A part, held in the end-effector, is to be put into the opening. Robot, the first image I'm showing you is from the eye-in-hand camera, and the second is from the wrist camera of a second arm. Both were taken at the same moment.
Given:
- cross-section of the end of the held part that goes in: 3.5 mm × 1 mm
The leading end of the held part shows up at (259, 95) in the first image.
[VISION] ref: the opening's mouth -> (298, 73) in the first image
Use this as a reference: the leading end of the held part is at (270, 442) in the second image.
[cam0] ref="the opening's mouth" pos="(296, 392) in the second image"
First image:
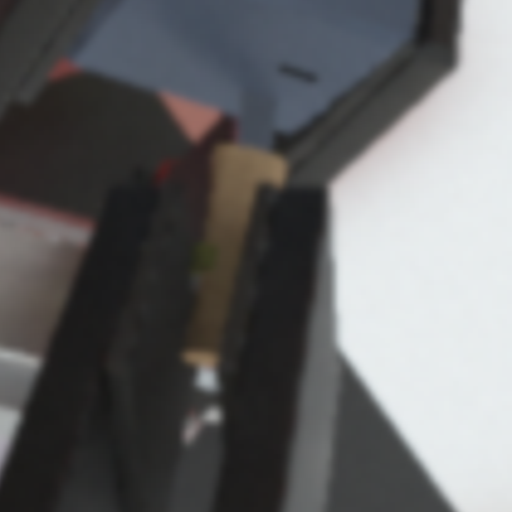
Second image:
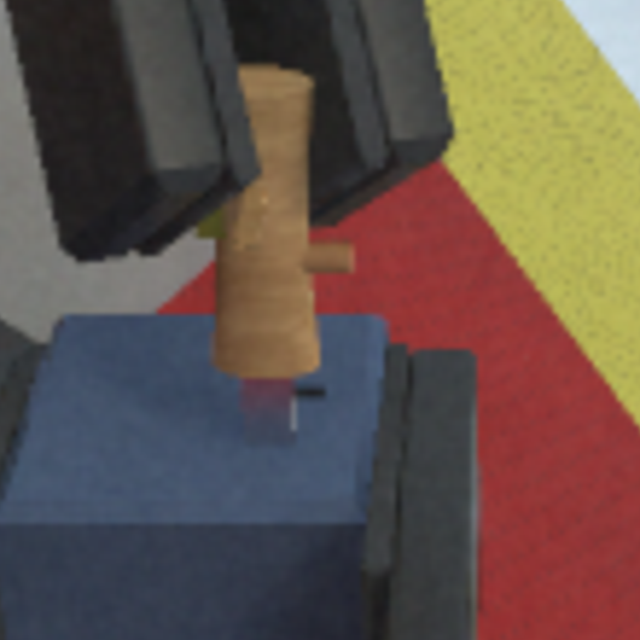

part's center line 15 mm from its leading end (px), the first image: (238, 237)
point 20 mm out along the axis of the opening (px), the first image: (265, 268)
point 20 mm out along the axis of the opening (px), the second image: (279, 142)
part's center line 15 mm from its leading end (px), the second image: (262, 254)
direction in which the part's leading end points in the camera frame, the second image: [-0.04, 0.83, 0.56]
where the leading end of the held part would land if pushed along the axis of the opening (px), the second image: (270, 444)
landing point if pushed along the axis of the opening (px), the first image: (259, 94)

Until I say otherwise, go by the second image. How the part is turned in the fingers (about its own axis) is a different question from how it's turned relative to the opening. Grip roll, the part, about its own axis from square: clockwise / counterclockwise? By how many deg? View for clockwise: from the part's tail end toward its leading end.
Hard to tell from this view: probably between 38° clockwise and 13° counterclockwise. I'd look again from closer, or from another side.

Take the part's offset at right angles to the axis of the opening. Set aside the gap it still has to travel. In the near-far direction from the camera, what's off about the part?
It's too near the camera.

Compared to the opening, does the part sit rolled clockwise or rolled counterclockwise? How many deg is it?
Hard to tell from this view: somewhere between 38° clockwise and 13° counterclockwise. A closer look or another angle would help.
